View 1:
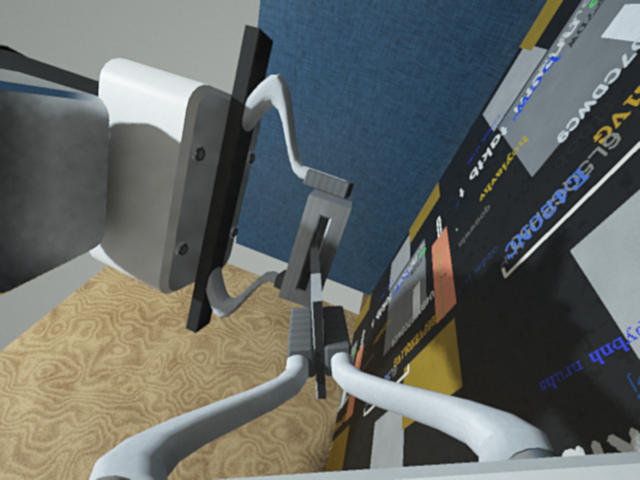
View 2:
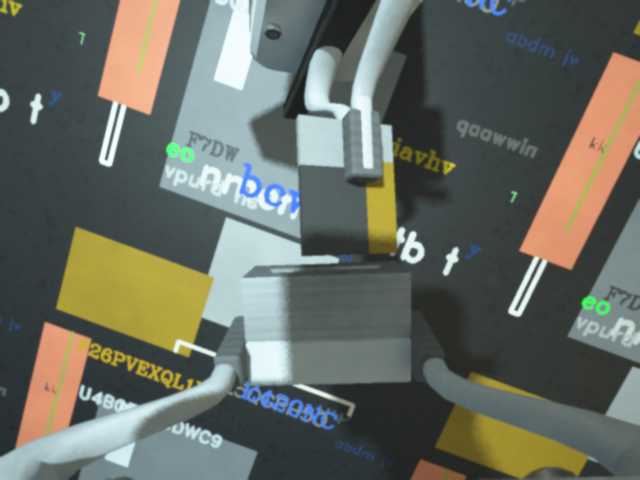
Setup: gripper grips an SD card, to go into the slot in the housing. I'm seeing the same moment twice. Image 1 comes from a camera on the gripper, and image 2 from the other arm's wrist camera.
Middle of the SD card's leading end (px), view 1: [315, 280]
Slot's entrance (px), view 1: [312, 255]
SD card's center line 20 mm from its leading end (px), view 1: [317, 318]
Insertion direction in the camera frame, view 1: [0.12, -0.28, 0.95]
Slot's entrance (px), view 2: [325, 268]
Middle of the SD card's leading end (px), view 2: [351, 254]
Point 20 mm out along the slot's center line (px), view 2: [322, 178]
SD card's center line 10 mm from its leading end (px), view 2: [349, 212]
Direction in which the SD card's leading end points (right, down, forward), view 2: [0.04, 1.00, -0.05]
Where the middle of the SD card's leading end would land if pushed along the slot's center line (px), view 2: [351, 265]
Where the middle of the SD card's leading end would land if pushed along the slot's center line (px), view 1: [316, 277]
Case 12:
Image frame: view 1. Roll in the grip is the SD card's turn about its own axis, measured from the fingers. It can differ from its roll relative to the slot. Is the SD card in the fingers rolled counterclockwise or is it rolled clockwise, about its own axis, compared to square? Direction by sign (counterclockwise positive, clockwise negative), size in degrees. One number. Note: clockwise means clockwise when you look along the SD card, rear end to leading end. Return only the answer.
0.0
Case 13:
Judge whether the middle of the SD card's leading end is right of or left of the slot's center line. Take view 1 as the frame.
Right
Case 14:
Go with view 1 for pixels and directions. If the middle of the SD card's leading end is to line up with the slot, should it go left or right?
Left
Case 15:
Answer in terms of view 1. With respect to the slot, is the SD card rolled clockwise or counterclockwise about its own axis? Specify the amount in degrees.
19.6° counterclockwise
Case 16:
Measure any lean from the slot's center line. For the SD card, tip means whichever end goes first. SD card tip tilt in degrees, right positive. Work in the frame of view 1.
-9.3
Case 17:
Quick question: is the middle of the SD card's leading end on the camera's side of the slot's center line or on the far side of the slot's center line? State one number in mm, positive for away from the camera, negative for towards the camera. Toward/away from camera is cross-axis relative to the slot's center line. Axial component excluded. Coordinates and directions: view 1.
6.1
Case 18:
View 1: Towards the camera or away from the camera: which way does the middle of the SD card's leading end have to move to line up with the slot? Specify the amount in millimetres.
6.1 mm towards
